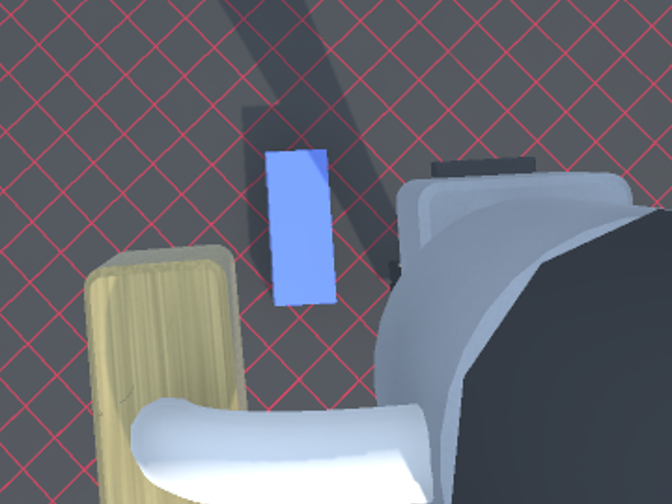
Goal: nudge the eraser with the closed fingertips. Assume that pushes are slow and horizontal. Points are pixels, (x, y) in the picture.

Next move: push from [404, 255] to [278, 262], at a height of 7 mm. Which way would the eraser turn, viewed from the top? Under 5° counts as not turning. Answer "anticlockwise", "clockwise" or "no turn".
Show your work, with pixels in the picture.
In the picture, it goes mostly left.
The center of mass is at [299, 225].
The push's line passes below the center of mass.
Pushing left, below the center of mass, turns it clockwise.
Answer: clockwise
